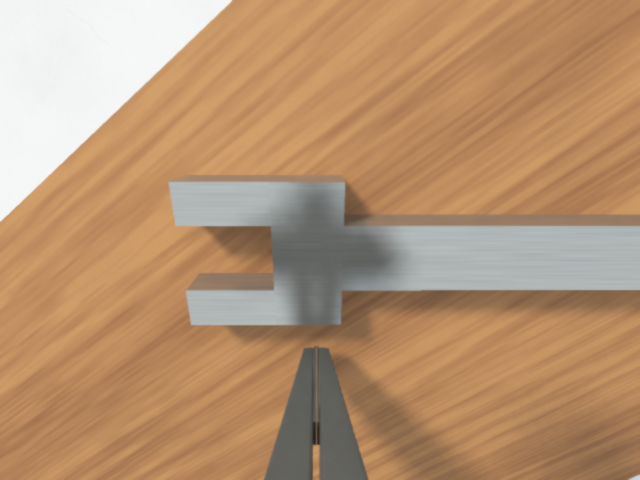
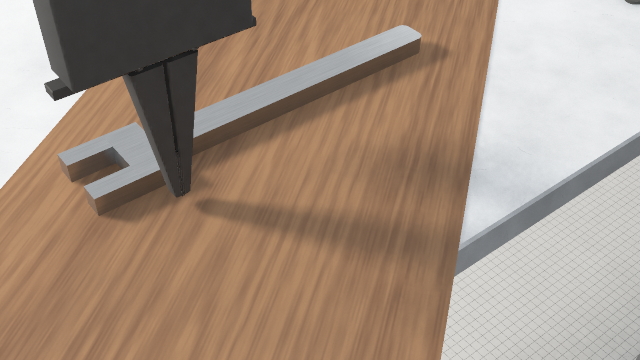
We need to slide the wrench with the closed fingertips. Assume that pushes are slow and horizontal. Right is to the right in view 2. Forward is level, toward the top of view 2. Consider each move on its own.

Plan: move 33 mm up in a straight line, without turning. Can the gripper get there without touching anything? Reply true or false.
true

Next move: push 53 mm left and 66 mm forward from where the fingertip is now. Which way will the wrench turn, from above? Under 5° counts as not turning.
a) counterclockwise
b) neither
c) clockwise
c

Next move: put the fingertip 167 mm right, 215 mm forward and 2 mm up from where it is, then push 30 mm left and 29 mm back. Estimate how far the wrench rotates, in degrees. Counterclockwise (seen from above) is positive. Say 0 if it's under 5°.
0

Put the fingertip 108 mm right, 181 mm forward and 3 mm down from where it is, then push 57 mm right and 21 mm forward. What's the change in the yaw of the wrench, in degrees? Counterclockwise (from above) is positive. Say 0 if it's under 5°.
0

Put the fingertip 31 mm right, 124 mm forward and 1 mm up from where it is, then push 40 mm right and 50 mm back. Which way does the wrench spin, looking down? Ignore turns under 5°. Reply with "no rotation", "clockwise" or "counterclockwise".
clockwise

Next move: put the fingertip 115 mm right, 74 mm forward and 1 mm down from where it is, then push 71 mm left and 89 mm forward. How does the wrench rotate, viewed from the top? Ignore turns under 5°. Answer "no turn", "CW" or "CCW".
CCW

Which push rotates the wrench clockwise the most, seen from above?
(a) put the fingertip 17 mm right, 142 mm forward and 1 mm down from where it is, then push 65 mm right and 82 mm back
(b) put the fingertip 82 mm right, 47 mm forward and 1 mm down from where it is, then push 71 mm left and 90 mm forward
(a)

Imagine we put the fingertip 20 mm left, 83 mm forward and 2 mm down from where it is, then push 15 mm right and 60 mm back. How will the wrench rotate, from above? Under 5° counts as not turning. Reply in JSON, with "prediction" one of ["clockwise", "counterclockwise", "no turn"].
{"prediction": "counterclockwise"}

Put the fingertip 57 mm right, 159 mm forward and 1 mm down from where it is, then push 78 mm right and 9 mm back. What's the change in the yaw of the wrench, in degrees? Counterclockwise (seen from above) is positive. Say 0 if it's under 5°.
-10

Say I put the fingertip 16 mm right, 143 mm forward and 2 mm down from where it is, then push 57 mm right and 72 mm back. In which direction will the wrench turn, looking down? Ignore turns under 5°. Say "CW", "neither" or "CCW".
CW

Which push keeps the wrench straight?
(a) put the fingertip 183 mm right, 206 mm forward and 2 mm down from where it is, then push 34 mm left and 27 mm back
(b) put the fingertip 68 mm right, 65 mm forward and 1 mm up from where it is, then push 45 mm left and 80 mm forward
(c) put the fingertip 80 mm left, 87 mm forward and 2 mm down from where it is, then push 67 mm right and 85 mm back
(a)
